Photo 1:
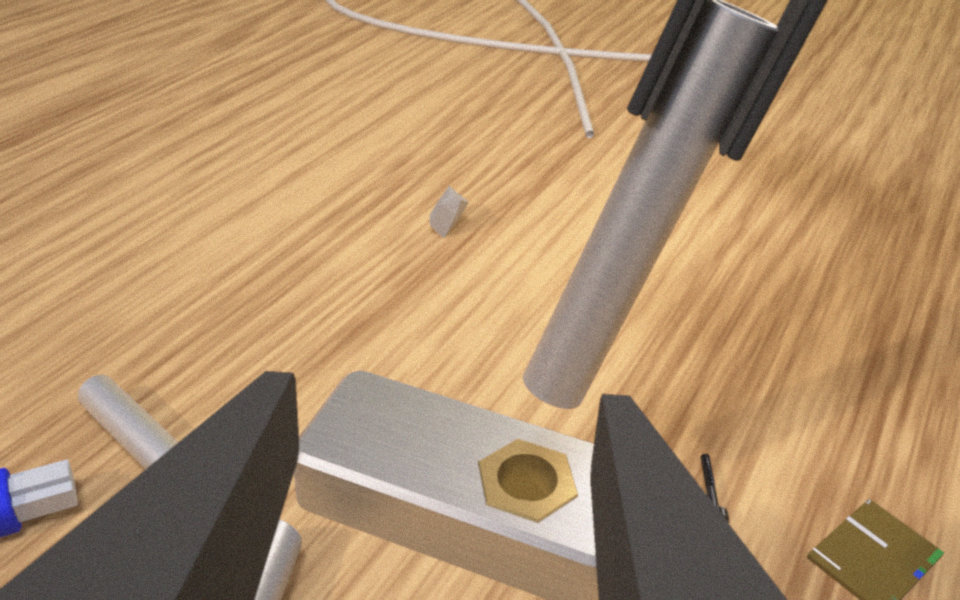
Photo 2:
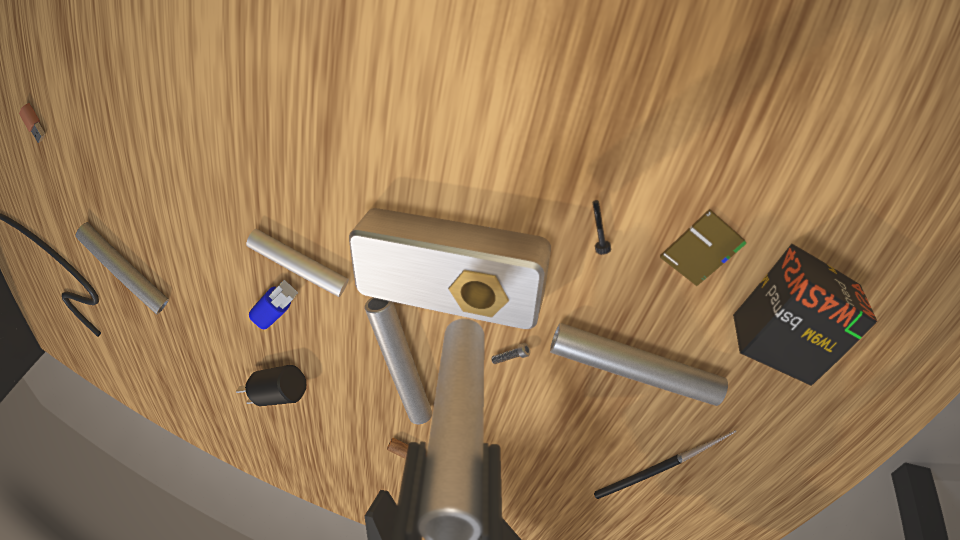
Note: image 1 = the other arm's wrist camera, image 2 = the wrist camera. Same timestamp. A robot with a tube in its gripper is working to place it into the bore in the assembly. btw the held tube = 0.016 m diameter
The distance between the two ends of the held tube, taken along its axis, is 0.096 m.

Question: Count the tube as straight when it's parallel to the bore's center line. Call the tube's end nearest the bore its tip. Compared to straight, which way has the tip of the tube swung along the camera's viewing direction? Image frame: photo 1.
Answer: Toward the camera
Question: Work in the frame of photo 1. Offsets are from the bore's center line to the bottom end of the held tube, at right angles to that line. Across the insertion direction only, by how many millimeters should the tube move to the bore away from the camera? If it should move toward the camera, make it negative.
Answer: -3.5 mm
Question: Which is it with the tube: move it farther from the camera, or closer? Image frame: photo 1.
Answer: Move it closer to the camera, 3.5 mm.
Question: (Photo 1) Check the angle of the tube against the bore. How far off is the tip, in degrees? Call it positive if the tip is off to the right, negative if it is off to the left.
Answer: -16°
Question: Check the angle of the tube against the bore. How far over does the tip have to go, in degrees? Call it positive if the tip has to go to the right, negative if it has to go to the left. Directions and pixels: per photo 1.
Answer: +16°
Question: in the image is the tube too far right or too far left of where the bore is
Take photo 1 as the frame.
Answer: too far right
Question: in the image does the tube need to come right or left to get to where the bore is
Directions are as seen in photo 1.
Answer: left
